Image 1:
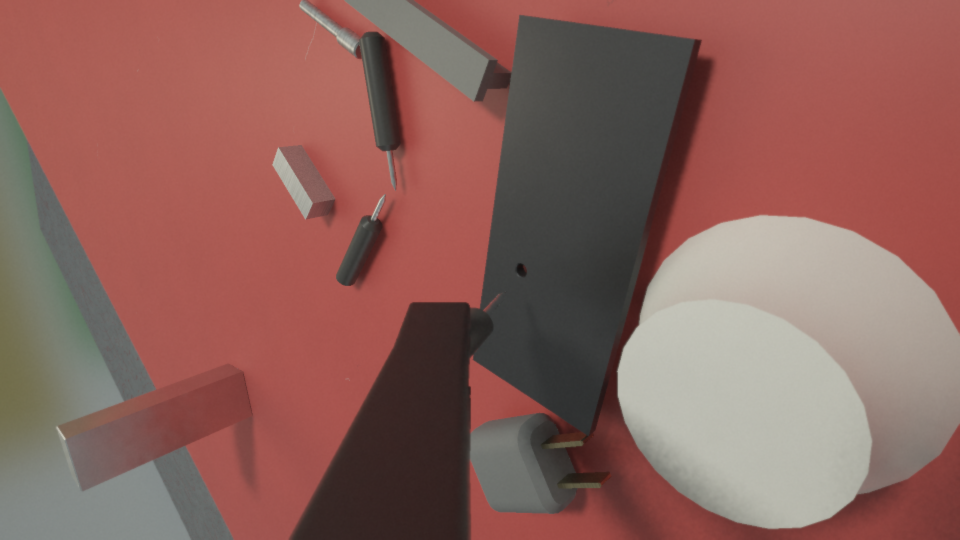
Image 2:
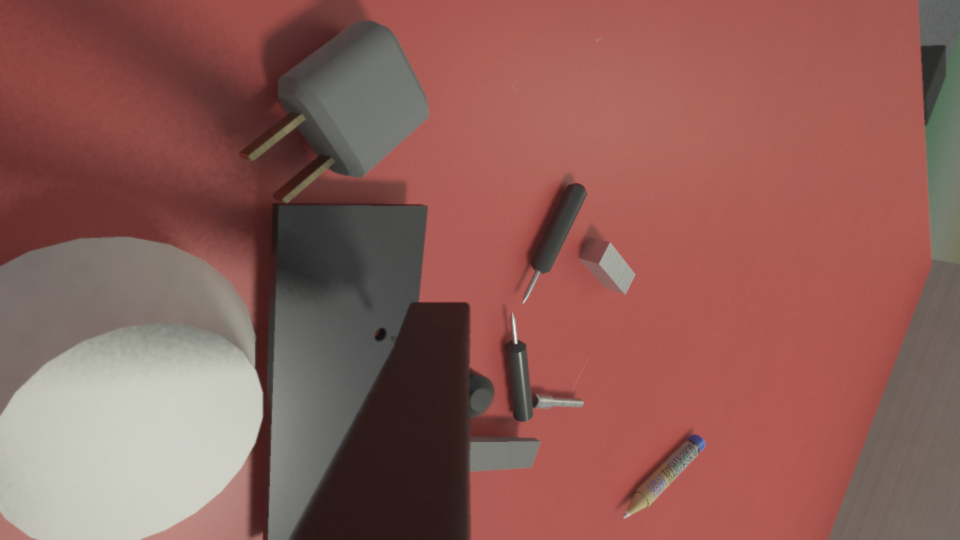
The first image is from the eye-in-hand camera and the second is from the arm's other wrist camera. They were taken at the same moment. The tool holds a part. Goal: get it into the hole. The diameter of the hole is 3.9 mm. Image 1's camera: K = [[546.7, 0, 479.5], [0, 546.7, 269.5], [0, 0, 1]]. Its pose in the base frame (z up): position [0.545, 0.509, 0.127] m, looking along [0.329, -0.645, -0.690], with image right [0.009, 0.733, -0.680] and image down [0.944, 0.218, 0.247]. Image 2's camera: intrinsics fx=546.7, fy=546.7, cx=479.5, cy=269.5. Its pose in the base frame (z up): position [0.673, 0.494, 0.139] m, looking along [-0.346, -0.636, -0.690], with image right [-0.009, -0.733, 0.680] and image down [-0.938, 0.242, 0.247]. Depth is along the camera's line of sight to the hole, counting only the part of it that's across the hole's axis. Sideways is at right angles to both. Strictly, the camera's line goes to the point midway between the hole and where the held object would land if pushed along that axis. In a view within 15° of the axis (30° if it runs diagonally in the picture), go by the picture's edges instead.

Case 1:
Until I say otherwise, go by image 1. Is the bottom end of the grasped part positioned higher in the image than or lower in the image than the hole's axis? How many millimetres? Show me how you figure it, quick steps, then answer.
Leading end at (506, 291), hole at (520, 270)
Gap along the axis ≈ 8.9 mm
Pushed straight in, it lands at (526, 283)
Its miss has a component of 13.6 px toward the bottom of the picture
Scale that way ≈ 3.47 px/mm
Offset = 13.6 / 3.47 = 3.9 mm
So: 3.9 mm lower
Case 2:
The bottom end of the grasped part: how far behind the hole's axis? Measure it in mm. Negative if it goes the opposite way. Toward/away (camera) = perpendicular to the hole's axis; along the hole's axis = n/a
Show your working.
Image 1: leading end at (506, 291), hole at (520, 270)
Image 2: leading end at (391, 336), hole at (380, 334)
Let g be the gap along the axis, d the offset away from image 1's camera, and s the offset downward in image 1
s ≈ 3.9 mm
In image 1 it looks 5.8 mm out along the axis: 0.67 g + 0.74 d - 0.01 s = 5.8
In image 2 it looks -1.0 mm across the axis (down is positive): -0.96 d - 0.27 s = -1.0
Solving: g = 8.8 mm, d = -0.1 mm
So: -0.1
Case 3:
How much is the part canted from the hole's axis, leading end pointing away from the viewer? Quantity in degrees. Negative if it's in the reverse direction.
+7
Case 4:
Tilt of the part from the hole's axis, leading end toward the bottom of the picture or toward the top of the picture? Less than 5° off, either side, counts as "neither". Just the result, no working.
Up
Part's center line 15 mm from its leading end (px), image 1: (480, 319)
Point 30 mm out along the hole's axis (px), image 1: (445, 300)
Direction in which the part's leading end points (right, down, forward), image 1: [0.48, -0.45, 0.75]
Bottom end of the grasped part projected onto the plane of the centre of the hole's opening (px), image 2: (374, 326)
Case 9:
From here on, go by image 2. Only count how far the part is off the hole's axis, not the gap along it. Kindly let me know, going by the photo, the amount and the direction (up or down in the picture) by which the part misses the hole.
Up, 1.0 mm
